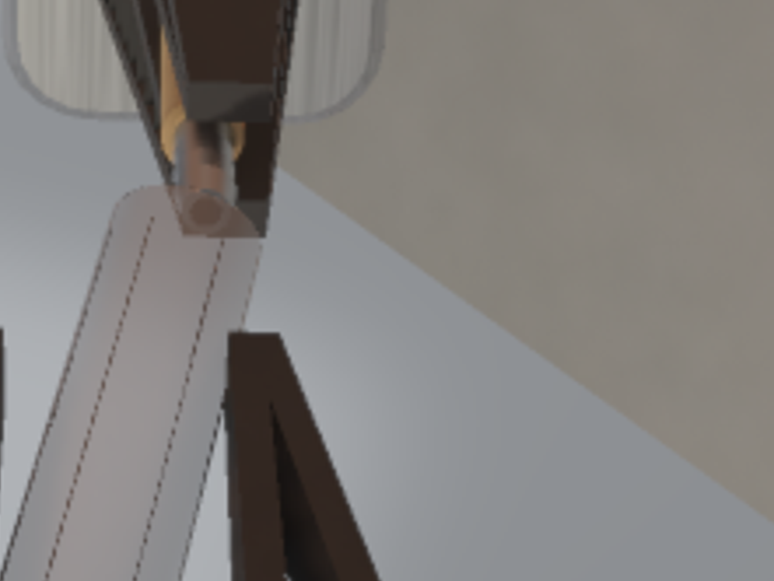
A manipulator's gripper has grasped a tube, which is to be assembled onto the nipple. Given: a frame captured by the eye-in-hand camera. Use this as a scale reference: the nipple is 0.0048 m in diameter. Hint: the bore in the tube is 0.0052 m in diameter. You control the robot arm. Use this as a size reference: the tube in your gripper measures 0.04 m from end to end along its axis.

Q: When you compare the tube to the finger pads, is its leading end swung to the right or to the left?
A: Right
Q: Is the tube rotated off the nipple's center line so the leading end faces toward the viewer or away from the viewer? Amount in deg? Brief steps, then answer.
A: Leading end at [187, 230]
20 mm back along its center line: [115, 489]
If it were straight, that would be at [191, 382]
The difference has a component of 130.8 px away from the viewer
At about 14.57 px/mm, that's 130.8 / 14.57 = 9.0 mm
Its tail end leans asin(9.0 / 20) = 27° that way, so its leading end points toward the viewer
So: 27° toward
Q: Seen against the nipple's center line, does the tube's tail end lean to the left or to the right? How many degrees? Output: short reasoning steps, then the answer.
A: Leading end at [187, 230]
20 mm back along its center line: [115, 489]
If it were straight, that would be at [191, 382]
The difference has a component of 81.7 px to the left
At about 16.53 px/mm, that's 81.7 / 16.53 = 4.9 mm
Its tail end leans asin(4.9 / 20) = 14° that way, so its leading end points to the right
So: 14° left
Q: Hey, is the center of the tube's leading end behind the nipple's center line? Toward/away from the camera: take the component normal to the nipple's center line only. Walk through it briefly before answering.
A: Leading end at [187, 230], nipple at [205, 211]
Gap along the axis ≈ 13.1 mm
Pushed straight on, it lands at [185, 151]
Its miss has a component of 61.1 px toward the viewer
Scale that way ≈ 12.23 px/mm
Offset = 61.1 / 12.23 = 5.0 mm
So: No
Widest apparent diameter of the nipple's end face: 50 px
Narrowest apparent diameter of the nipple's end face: 45 px
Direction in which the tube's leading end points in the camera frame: [0.25, -0.68, 0.68]
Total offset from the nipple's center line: 5.2 mm
